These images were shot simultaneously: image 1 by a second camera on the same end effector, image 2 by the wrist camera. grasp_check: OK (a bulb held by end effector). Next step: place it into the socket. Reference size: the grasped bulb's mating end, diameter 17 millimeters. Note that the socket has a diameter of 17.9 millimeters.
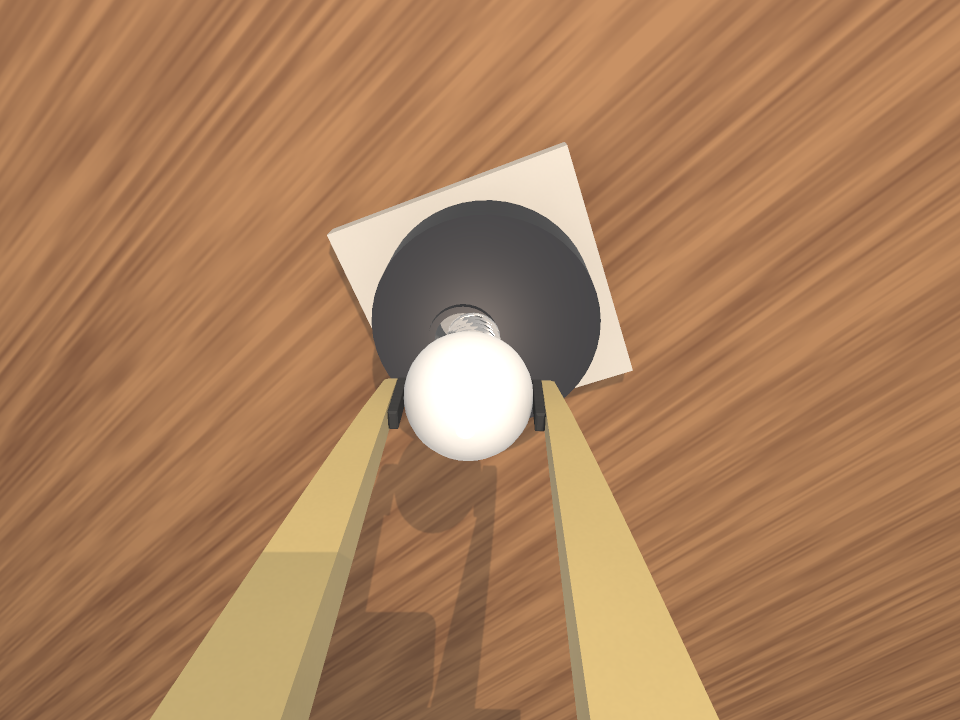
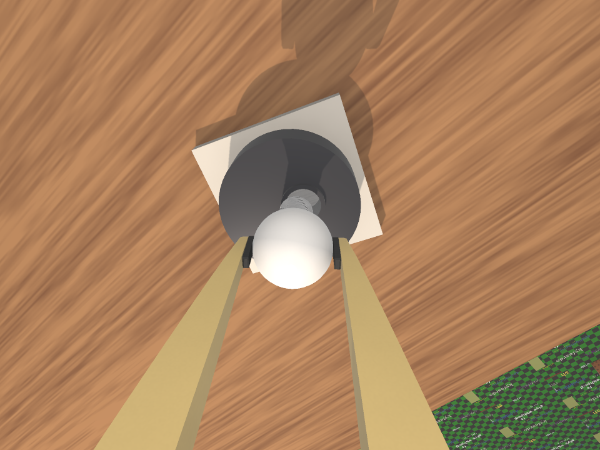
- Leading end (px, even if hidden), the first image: (473, 336)
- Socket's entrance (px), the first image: (463, 339)
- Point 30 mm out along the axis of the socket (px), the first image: (457, 385)
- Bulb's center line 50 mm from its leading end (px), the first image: (466, 422)
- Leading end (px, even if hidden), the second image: (296, 211)
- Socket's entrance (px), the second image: (303, 205)
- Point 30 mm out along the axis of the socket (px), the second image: (301, 233)
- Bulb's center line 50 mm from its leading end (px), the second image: (291, 264)
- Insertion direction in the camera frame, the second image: [0.03, -0.44, 0.90]
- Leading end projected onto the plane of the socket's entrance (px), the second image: (296, 209)
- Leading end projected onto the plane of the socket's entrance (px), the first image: (474, 333)

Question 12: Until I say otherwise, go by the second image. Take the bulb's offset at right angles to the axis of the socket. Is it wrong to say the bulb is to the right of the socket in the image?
Yes

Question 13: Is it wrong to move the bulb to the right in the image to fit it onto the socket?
No

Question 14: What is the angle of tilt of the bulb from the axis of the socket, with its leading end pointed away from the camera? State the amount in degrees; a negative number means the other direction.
0.0

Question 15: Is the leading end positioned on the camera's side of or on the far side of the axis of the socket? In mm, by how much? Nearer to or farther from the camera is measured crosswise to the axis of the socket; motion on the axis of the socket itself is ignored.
Far side, 2.2 mm

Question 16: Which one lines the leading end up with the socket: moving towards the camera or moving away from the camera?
Towards
